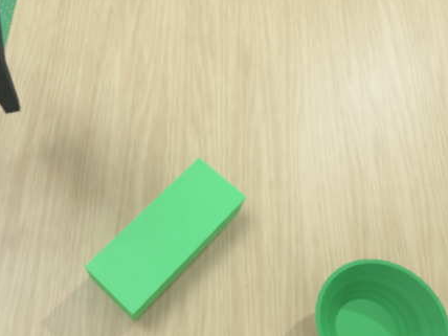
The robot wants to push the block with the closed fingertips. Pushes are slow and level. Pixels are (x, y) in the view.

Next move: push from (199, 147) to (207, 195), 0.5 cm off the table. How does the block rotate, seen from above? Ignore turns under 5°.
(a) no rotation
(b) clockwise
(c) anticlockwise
b
